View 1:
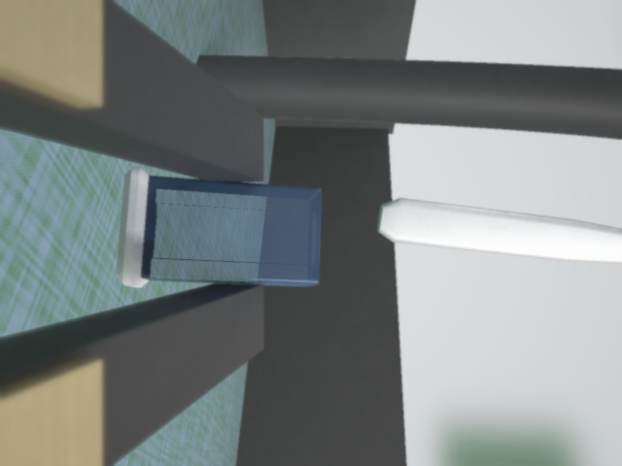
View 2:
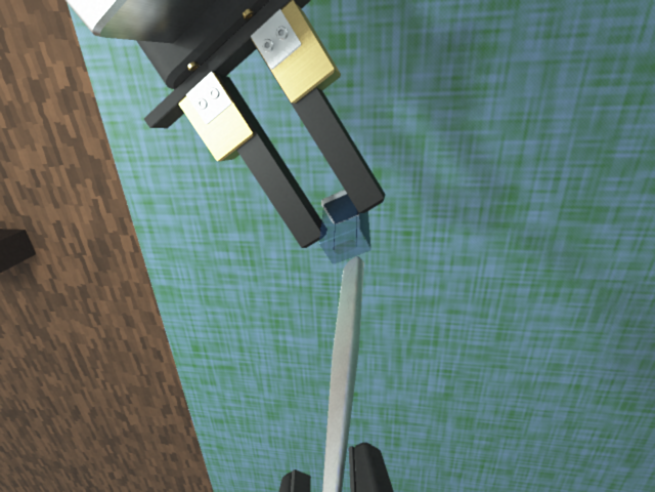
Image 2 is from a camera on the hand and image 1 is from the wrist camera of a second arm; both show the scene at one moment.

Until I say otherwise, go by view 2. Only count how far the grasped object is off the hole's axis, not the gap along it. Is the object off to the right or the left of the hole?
It's off to the right.
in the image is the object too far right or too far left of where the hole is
too far right
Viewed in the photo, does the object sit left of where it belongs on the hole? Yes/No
No
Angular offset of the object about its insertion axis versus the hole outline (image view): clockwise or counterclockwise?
counterclockwise
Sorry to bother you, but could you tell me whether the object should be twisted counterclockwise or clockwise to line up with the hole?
Clockwise
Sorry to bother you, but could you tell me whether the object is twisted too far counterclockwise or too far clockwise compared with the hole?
Counterclockwise
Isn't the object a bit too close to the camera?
Yes
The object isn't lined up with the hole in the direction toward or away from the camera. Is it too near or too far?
Too near
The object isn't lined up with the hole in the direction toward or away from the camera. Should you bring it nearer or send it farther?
Farther
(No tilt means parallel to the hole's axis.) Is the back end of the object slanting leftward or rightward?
It slants leftward.
